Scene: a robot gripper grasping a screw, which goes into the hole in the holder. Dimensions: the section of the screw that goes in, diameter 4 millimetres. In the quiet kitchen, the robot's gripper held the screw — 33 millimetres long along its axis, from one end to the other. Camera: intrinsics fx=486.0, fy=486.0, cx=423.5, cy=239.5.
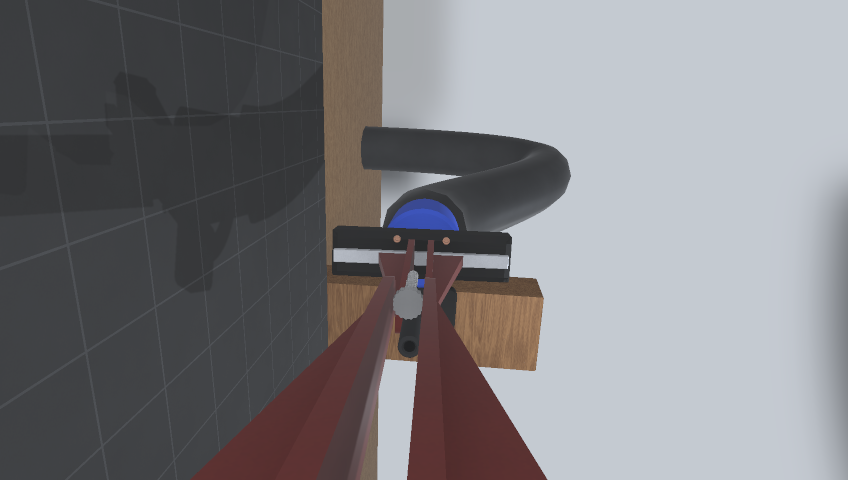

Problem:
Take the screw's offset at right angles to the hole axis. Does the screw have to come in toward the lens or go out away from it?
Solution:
out
